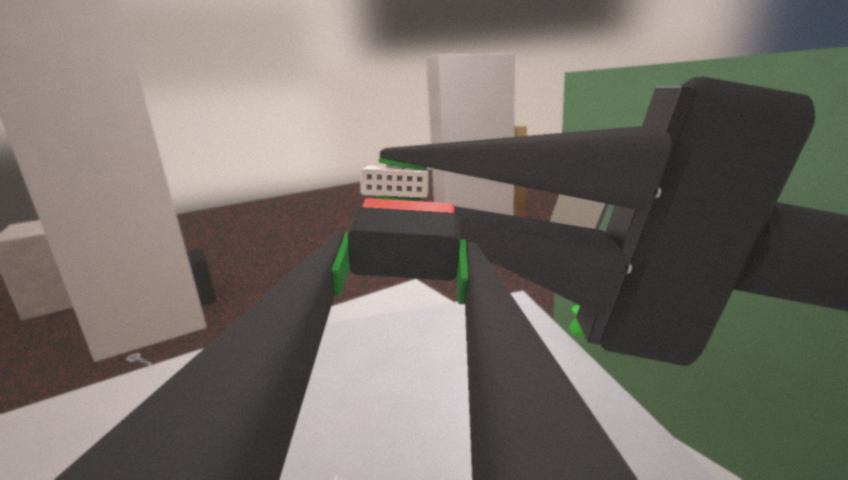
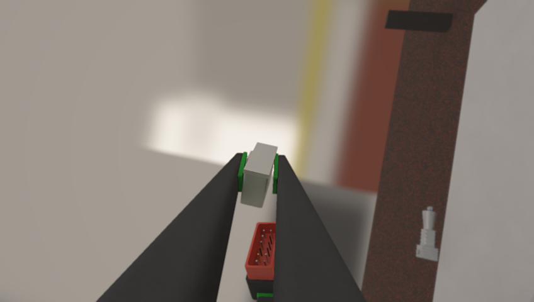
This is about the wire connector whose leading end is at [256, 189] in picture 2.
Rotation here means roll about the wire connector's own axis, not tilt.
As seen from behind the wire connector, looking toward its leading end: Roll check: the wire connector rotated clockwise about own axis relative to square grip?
Yes
